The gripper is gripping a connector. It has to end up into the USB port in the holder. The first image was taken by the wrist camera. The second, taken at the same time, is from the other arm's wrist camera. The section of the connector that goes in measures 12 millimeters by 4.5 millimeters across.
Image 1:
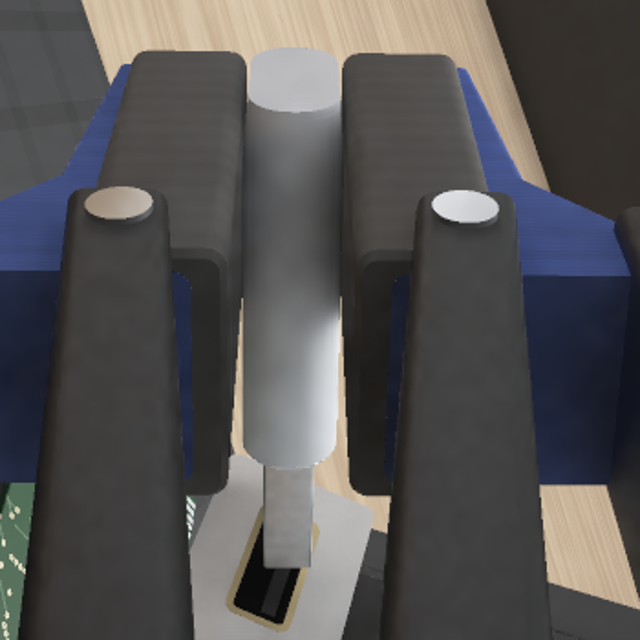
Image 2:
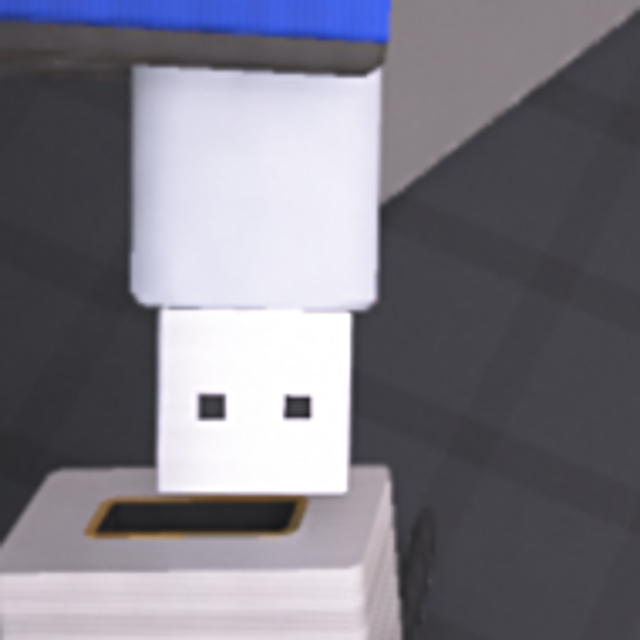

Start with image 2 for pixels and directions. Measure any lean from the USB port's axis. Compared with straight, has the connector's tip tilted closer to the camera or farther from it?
Closer to the camera.
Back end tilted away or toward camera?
away
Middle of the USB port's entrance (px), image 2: (198, 516)
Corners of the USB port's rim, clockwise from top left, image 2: (112, 502), (300, 499), (287, 532), (93, 534)
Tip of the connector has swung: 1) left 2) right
1
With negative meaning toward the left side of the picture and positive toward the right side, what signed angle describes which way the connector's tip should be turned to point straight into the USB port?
+6.7°
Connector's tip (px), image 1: (288, 524)
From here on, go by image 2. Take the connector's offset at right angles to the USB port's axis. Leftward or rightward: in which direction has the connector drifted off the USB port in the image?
Rightward
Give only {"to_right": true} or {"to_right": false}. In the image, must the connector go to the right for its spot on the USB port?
{"to_right": false}
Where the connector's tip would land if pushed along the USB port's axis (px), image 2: (254, 515)
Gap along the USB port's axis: 1.7 mm
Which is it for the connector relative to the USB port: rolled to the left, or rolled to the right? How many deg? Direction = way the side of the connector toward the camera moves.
Right, 13.3°
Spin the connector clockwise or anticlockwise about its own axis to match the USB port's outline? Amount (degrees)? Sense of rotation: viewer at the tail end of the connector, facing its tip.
Clockwise, 13.3°
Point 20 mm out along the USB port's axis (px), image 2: (164, 220)
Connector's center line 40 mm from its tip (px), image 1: (293, 147)
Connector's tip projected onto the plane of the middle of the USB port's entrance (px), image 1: (283, 536)
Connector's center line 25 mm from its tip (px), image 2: (258, 99)
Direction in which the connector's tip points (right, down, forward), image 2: [-0.04, 0.99, 0.11]
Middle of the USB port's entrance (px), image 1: (274, 565)
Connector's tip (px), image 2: (252, 490)
